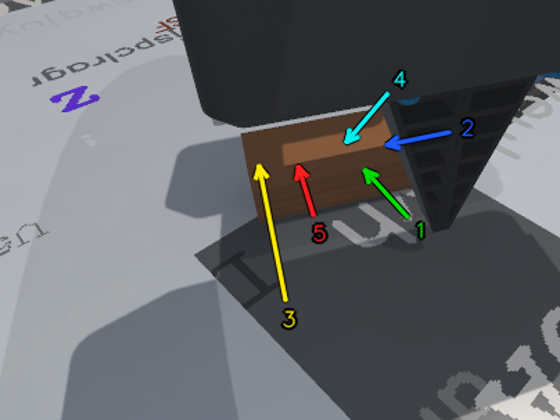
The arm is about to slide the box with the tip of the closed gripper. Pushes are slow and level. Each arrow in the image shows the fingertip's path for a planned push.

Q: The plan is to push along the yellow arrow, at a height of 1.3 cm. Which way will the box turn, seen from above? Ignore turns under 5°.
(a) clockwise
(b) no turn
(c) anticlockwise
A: a
